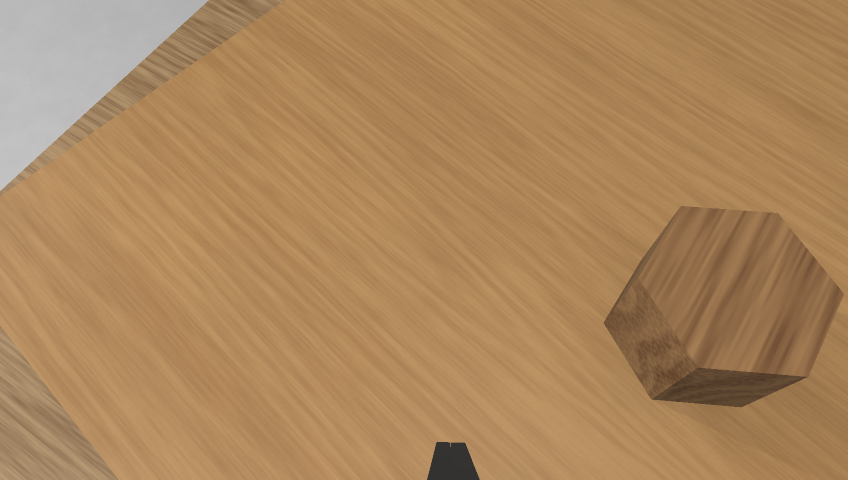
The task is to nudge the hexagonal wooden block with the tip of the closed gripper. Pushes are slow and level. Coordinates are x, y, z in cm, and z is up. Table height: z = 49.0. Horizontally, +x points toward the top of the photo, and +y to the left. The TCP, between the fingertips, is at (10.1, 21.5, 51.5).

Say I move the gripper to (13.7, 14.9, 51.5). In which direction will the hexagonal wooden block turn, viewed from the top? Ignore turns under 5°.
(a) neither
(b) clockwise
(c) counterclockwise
a

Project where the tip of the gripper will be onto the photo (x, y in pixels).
(674, 327)

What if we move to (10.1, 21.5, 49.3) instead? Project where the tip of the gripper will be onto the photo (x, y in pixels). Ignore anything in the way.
(447, 469)

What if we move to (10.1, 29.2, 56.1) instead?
(79, 431)

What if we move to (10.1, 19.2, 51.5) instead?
(538, 460)

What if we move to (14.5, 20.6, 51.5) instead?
(477, 303)
